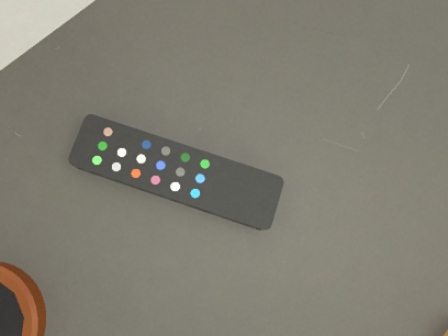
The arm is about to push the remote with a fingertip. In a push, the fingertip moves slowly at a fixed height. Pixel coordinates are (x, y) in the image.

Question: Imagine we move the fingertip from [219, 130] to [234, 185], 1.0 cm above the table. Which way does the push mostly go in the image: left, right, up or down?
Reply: down

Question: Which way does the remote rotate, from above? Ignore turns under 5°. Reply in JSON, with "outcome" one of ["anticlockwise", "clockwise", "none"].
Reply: {"outcome": "clockwise"}
